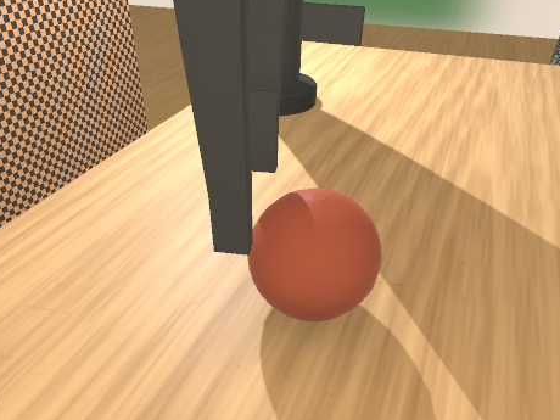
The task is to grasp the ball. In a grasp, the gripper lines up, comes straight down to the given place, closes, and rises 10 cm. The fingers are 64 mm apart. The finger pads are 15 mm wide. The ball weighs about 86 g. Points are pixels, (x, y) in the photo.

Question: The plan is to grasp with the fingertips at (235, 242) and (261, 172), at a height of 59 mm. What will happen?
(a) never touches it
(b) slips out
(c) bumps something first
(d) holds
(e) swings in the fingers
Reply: a
